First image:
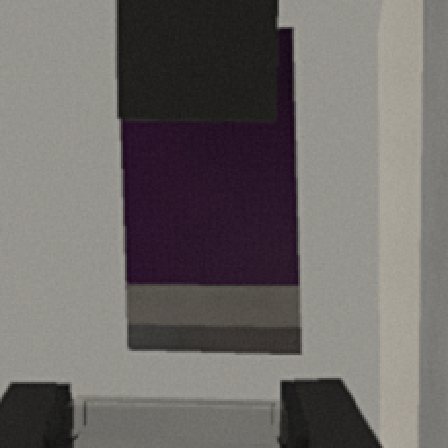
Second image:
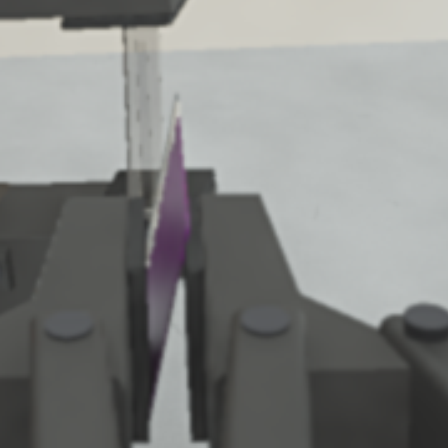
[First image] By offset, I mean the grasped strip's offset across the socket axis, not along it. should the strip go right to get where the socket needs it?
no
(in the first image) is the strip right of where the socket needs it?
yes
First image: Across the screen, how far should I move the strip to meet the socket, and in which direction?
5 mm to the left
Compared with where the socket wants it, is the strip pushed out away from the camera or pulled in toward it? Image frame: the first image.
Pushed out
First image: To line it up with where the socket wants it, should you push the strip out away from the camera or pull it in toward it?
Pull in
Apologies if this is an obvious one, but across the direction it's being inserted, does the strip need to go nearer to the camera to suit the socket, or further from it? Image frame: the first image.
nearer
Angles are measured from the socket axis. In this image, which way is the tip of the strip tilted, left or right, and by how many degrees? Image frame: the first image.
Right, 2 degrees
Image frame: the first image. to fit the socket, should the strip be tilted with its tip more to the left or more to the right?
left
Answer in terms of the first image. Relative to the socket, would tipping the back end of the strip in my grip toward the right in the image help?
Yes
